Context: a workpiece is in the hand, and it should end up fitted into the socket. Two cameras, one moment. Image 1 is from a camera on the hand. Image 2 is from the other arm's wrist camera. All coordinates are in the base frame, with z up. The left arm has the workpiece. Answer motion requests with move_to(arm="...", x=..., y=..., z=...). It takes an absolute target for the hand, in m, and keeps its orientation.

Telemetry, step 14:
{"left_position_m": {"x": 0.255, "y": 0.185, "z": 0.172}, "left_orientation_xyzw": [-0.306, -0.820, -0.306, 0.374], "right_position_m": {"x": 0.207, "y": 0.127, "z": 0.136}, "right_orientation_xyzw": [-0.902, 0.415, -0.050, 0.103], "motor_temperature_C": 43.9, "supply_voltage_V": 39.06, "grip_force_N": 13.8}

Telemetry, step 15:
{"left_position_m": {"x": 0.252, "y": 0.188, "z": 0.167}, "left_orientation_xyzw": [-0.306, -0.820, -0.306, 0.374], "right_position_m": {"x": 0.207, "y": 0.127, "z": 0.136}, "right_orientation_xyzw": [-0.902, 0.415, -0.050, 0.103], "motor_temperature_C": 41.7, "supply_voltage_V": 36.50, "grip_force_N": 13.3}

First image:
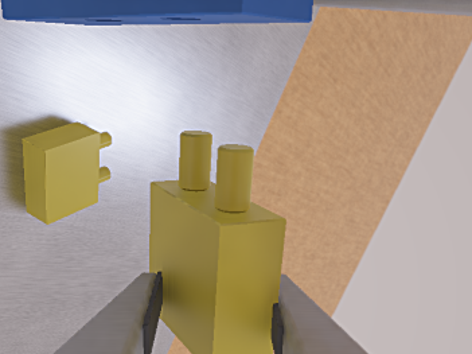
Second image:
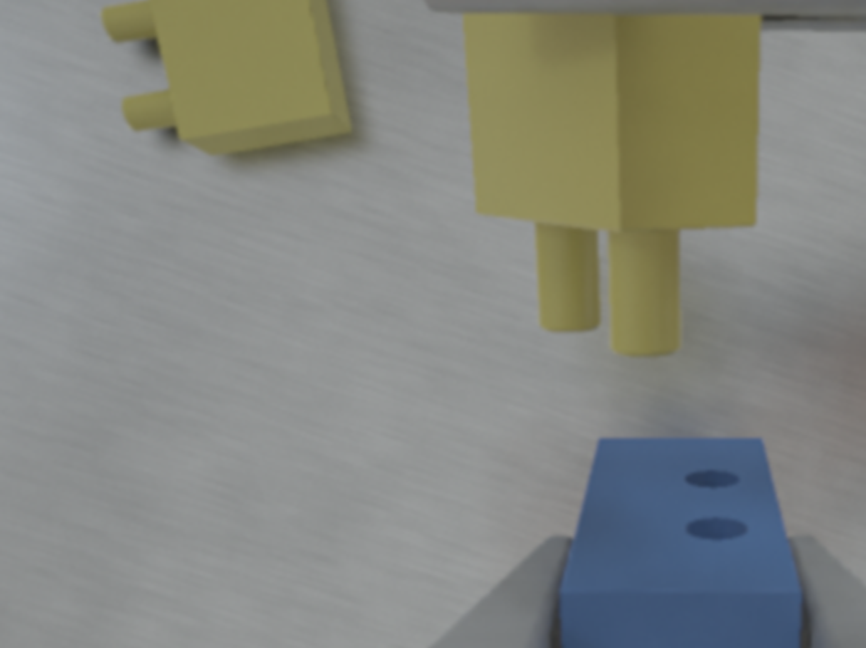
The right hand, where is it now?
{"x": 0.207, "y": 0.127, "z": 0.136}
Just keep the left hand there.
move_to(arm="left", x=0.252, y=0.188, z=0.167)
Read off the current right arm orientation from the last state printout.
[-0.902, 0.415, -0.050, 0.103]
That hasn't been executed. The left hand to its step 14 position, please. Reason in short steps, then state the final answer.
Now at {"x": 0.252, "y": 0.188, "z": 0.167}
Move by {"x": 0.003, "y": -0.003, "z": 0.005}
x: 0.252 + 0.003 = 0.255
y: 0.188 - 0.003 = 0.185
z: 0.167 + 0.005 = 0.172
Final answer: move_to(arm="left", x=0.255, y=0.185, z=0.172)
